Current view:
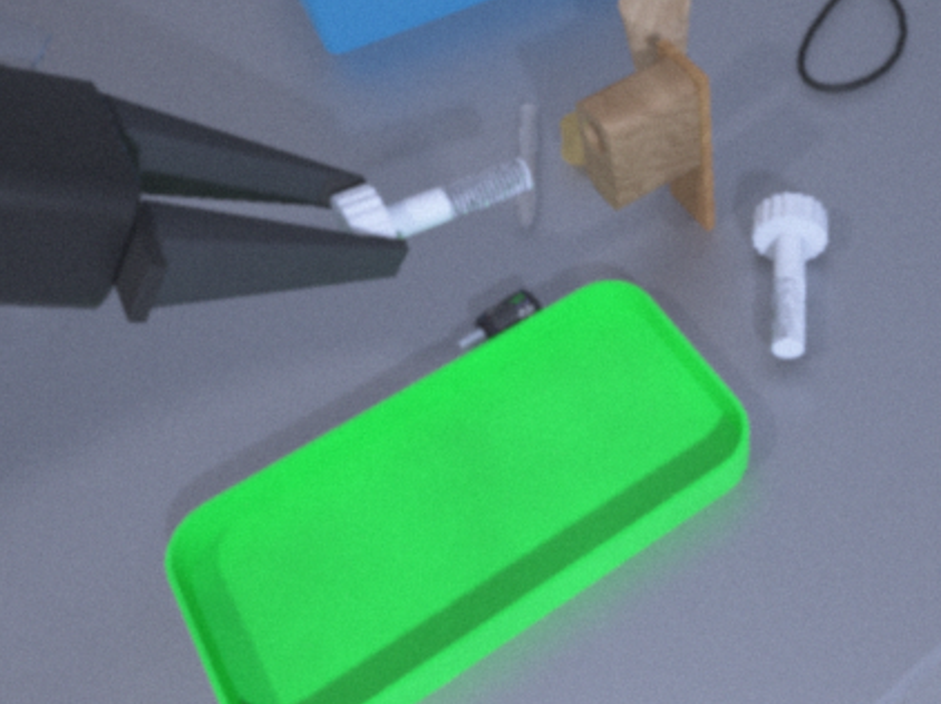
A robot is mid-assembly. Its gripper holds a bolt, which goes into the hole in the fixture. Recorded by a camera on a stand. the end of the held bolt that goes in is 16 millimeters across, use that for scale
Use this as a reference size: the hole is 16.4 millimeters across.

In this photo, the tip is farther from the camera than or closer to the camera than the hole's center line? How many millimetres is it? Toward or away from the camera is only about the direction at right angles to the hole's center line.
Can't tell exactly from this view: somewhere between 7.0 mm closer and 7.0 mm farther. A closer look or another angle would help.
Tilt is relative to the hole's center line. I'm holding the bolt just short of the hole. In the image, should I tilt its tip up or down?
Up
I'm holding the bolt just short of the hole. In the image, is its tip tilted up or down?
Down
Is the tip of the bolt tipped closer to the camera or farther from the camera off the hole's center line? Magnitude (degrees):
Farther, 3°
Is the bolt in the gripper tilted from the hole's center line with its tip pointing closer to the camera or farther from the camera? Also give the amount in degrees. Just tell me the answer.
Farther, 3°
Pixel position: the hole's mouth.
[594, 136]
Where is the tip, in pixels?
[524, 173]
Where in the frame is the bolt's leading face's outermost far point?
[520, 175]
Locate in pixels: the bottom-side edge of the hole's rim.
[602, 152]
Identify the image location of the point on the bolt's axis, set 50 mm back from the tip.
[421, 211]
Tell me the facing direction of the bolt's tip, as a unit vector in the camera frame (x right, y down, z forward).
[0.84, -0.37, 0.41]
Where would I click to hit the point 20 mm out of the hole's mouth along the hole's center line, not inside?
[557, 156]
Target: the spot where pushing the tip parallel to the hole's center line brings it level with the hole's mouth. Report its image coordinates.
[594, 136]
